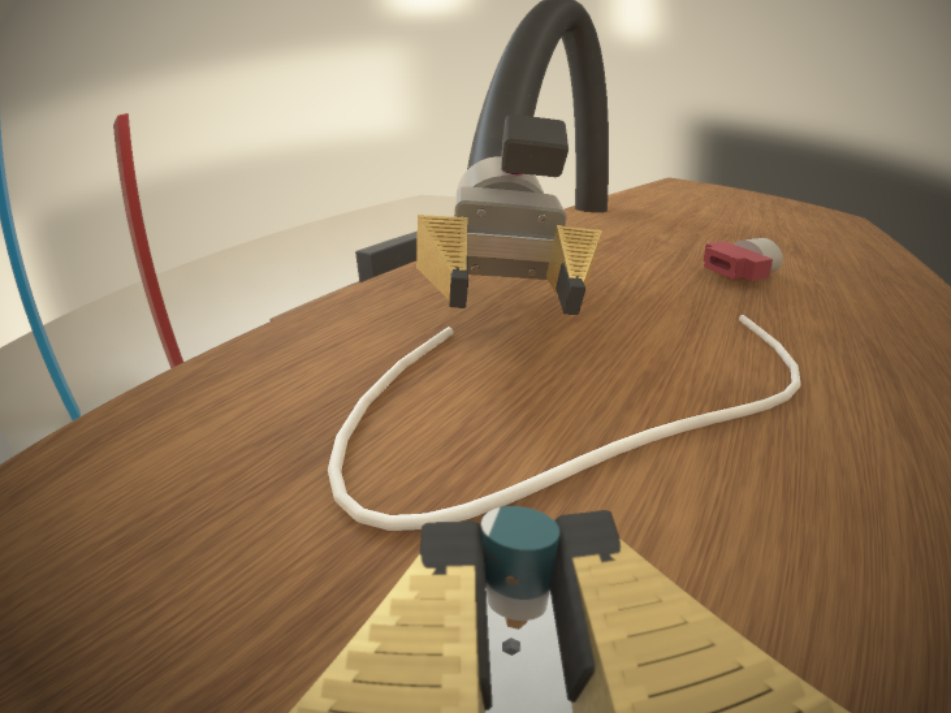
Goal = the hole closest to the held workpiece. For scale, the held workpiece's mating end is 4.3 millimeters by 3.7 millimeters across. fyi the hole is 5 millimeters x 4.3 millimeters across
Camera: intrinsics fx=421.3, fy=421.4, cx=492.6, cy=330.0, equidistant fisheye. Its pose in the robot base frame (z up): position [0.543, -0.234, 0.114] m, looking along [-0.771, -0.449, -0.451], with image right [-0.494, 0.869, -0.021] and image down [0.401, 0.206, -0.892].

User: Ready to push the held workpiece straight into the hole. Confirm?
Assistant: Not yet. Roll the held workpiece 12 degrees clockwise, as seen from its back end. Shift the held workpiece 0.6 mm left and 4.4 mm to the far side. Then push it straight in.

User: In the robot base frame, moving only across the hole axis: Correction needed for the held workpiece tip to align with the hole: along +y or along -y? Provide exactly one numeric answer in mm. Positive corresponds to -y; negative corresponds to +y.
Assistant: 2.5

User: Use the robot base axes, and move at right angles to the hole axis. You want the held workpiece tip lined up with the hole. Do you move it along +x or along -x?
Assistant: -x

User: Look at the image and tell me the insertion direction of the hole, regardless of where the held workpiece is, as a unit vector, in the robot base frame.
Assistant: [0.00, 0.00, -1.00]

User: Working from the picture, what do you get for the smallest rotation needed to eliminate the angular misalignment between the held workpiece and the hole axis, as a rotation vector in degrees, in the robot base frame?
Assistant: [0, 0, 0]
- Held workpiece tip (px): (515, 620)
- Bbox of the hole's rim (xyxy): [502, 638, 520, 655]
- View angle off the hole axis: 20 degrees
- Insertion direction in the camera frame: [0.02, 0.89, 0.45]
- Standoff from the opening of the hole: 26.8 mm
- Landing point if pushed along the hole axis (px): (513, 663)
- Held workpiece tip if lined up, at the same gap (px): (513, 599)
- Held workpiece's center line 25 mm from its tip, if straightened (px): (519, 548)
